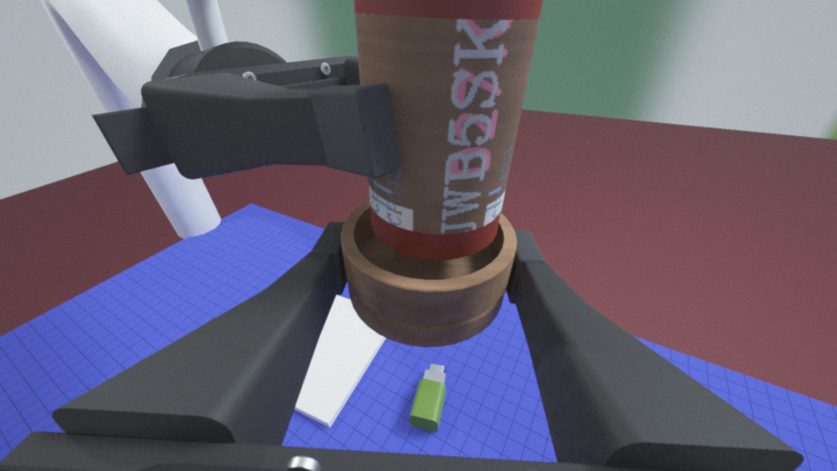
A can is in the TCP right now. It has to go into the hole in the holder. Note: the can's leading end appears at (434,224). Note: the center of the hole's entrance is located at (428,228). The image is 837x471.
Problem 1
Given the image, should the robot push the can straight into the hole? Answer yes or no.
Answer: Yes. It's lined up and straight, so slide it straight in.
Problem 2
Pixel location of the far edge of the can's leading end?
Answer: (435,196)
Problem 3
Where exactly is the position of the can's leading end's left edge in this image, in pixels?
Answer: (378,221)
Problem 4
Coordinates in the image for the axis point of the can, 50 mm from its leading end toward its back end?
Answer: (443,62)
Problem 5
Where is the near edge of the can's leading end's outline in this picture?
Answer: (432,260)
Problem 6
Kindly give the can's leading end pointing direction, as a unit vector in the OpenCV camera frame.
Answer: [-0.03, 0.80, 0.60]
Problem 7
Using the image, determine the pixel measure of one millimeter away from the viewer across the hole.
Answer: 1.7
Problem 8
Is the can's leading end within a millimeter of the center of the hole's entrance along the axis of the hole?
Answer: Yes
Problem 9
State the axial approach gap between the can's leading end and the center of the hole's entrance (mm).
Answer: 0 mm
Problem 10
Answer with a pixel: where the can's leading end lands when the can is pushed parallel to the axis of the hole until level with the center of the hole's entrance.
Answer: (434,224)
